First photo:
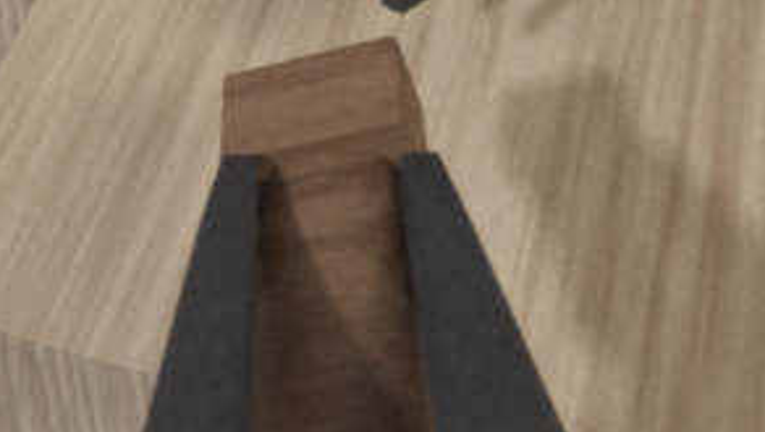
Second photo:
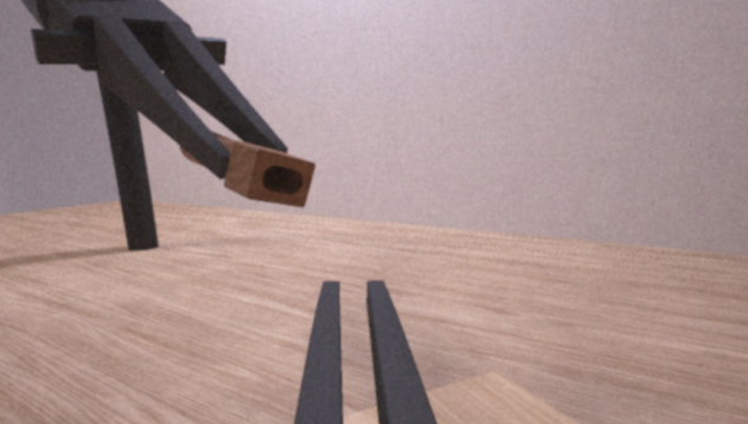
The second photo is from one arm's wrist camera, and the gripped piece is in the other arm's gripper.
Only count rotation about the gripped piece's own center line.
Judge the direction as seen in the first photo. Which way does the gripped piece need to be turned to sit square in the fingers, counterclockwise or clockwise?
clockwise
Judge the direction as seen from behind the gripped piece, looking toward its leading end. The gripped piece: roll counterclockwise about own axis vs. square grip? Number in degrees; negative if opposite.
19
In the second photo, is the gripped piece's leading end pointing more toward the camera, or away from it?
toward
